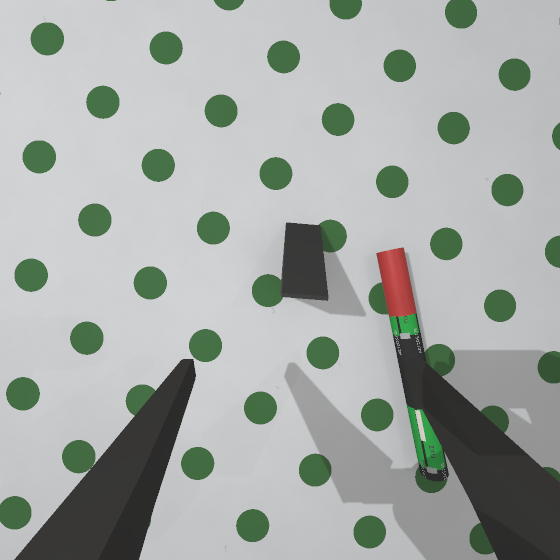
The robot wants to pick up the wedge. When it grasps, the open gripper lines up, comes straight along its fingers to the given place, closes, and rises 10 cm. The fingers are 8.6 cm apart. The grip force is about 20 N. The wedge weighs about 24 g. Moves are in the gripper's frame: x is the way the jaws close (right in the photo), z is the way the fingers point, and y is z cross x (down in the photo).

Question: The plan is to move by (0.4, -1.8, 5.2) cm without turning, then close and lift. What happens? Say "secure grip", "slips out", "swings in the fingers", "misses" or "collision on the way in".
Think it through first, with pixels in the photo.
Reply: Open fingertips: (223, 274) and (380, 274)
Their height above the table: 2.8 cm
Way in: clear.
The fingers overlap it by 2.4 cm from their tips.
Width at the pads: 2.3 cm
Once gripped, the pads press on it head-on.
Weight: about 24 g
Center of mass: (301, 268)
The pads can hold that.
Answer: secure grip
